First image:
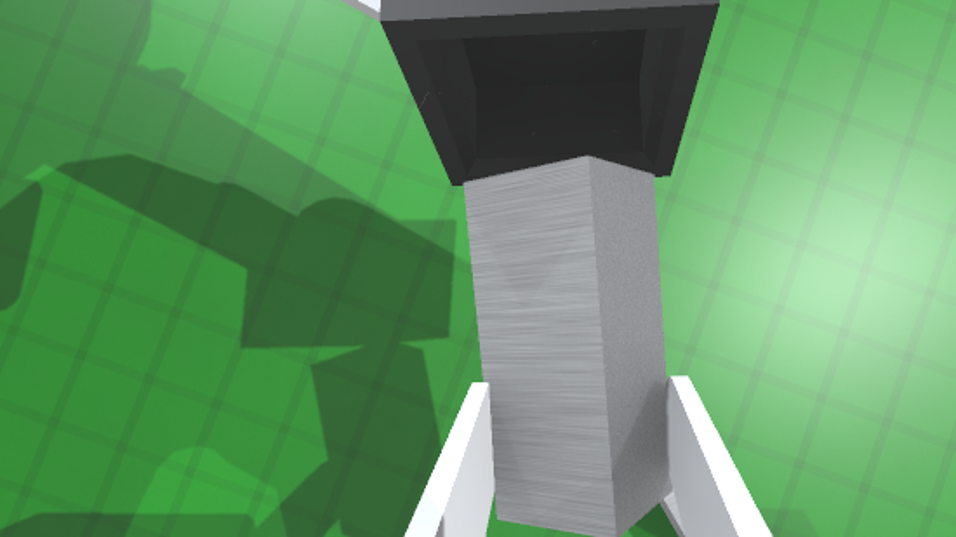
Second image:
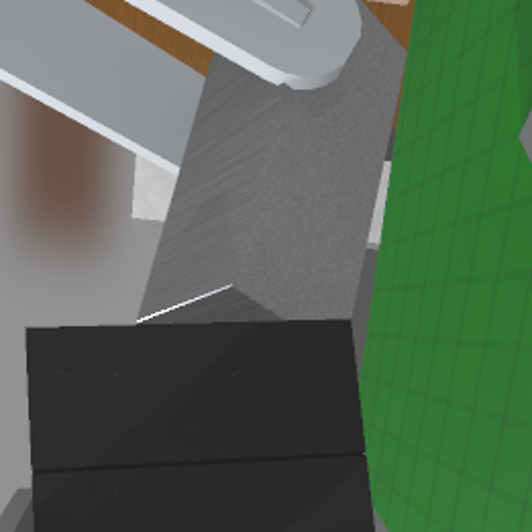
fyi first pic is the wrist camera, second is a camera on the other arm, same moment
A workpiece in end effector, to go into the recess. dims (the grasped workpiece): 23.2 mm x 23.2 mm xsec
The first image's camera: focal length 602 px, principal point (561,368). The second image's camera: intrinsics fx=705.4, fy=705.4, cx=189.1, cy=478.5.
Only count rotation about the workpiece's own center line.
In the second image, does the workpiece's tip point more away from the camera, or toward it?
toward
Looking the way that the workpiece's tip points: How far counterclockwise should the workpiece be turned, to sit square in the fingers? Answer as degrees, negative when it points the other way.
-30.5
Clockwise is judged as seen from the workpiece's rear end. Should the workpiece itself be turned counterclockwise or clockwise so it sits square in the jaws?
clockwise
